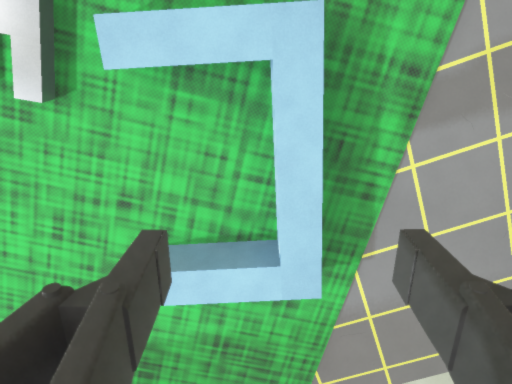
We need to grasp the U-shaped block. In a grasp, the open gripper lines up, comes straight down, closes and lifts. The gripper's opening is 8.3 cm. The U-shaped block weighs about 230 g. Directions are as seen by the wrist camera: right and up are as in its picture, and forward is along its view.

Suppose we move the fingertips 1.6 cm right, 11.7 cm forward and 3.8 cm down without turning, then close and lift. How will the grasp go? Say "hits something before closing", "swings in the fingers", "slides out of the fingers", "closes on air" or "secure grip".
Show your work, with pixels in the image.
Open fingertips: (232, 283) and (354, 283)
Their height above the table: 0.8 cm
Way in: a finger hits the U-shaped block at (229, 292).
Answer: hits something before closing
